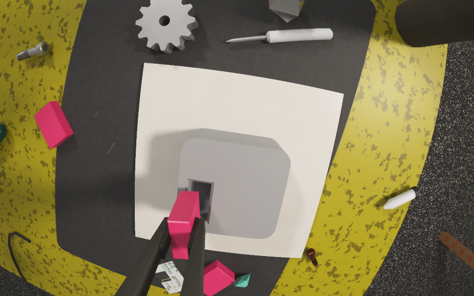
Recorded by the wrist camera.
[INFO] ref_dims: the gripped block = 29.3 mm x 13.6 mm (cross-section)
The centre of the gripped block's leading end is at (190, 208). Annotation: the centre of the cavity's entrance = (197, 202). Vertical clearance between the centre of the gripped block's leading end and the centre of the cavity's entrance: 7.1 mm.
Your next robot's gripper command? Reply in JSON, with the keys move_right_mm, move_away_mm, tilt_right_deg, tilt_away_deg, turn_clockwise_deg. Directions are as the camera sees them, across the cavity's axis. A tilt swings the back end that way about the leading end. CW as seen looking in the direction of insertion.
{"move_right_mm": 3.7, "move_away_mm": -2.8, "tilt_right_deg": -1, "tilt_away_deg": -3, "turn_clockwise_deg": 8}
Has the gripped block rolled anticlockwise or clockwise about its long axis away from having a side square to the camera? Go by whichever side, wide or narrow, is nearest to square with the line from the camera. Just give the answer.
Anticlockwise
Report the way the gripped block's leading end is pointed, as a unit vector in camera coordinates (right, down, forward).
[0.01, -0.27, 0.96]
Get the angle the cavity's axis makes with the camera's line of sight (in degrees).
27 deg
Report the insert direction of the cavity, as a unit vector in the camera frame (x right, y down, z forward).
[0.00, -0.22, 0.97]
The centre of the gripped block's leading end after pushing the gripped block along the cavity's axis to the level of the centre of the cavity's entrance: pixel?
(192, 204)
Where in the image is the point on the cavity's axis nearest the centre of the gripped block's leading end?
(196, 206)
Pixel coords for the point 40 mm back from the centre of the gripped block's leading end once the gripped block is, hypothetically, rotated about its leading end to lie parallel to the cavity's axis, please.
(181, 238)
